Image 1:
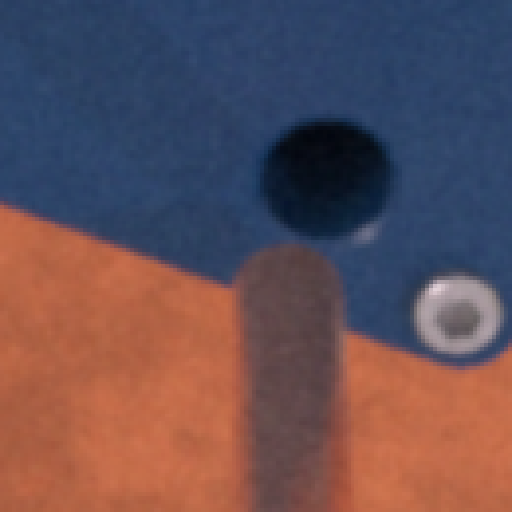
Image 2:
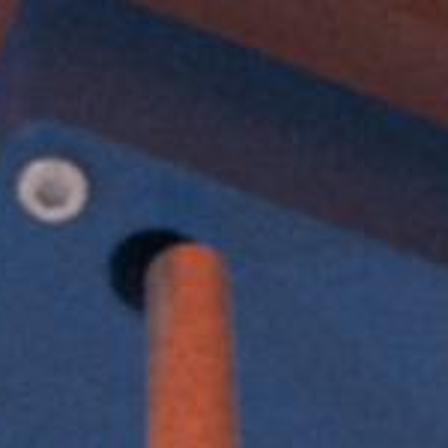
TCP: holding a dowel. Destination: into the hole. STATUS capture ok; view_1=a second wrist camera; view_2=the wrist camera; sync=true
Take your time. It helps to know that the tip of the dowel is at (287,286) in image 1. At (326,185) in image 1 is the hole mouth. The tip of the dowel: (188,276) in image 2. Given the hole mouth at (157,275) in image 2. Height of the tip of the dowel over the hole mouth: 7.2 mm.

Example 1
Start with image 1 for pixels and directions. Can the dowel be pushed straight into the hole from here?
No. Move the dowel 0.3 cm right and 0.4 cm to the near side. Then slide it straight in.
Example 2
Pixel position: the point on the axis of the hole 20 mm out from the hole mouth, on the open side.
(334,329)
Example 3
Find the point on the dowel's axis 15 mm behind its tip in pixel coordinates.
(290,399)
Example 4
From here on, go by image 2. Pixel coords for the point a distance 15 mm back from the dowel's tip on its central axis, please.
(190,362)
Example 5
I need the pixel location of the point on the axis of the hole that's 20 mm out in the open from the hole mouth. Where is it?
(158,388)
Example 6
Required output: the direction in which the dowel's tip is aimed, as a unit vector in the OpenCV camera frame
[0.00, -0.63, 0.78]
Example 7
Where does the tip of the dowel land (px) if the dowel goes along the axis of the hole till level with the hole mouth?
(187,238)
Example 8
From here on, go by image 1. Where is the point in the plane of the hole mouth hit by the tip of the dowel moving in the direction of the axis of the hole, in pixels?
(286,235)
